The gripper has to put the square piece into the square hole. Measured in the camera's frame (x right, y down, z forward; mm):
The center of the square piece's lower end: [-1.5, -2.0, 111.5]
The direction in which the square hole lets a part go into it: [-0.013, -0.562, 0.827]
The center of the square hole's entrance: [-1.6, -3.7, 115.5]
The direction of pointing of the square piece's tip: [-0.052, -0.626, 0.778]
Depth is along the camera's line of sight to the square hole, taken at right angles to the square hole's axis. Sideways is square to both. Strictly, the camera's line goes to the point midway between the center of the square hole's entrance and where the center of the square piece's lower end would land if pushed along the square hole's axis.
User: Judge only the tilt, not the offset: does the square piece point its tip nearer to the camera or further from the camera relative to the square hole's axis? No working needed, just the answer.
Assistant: Nearer
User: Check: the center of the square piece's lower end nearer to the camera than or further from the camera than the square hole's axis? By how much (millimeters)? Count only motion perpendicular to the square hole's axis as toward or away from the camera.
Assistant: Nearer, 1 mm
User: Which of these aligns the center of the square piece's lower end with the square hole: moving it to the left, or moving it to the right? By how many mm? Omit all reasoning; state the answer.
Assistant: 0 mm
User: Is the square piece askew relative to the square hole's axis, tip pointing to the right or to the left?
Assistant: Left
